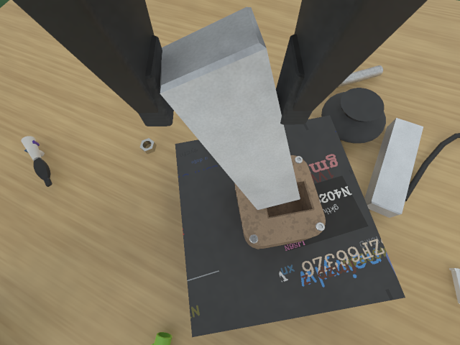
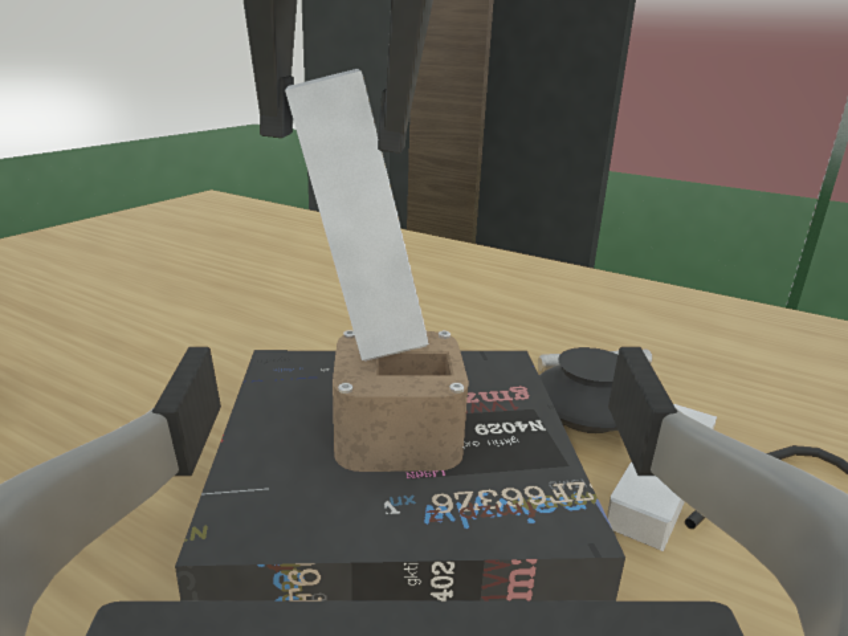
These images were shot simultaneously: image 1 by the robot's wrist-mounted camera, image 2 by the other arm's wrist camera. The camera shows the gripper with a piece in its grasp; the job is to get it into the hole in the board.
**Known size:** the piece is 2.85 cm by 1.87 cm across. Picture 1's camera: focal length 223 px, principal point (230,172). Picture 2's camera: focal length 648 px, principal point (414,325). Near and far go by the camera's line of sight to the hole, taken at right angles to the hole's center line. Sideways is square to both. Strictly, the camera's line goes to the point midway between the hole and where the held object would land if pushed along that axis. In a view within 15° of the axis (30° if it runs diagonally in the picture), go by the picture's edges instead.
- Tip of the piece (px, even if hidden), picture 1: (275,192)
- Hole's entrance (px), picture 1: (286,198)
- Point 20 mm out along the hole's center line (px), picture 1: (292,189)
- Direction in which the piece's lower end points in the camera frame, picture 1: [0.34, 0.42, 0.84]
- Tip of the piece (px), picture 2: (395,347)
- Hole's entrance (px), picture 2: (413,362)
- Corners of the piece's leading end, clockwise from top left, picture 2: (366,347), (423,334), (426,346), (365,361)
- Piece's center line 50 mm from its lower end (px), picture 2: (365,234)
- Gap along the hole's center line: 5.4 mm
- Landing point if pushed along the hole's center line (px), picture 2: (395,358)
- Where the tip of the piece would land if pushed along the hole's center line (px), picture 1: (274,194)
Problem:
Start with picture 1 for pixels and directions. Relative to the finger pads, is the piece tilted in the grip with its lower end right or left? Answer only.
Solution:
Right
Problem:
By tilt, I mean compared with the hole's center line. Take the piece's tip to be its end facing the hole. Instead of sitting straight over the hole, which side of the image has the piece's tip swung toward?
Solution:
Right
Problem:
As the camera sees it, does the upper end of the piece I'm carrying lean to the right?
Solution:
No
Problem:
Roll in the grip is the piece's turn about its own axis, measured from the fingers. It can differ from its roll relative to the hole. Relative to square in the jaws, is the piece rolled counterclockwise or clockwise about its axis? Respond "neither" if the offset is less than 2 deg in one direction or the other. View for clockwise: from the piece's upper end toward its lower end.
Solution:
Counterclockwise
